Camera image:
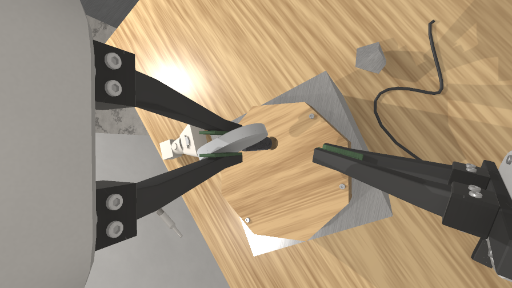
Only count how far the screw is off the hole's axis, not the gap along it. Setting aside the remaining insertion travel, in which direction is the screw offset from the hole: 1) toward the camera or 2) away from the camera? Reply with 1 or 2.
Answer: 1
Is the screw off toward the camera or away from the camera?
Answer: toward the camera
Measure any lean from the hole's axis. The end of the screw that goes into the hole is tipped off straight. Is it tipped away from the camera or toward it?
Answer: toward
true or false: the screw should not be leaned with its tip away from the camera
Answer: false
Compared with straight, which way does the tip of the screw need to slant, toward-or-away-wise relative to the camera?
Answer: Away from the camera
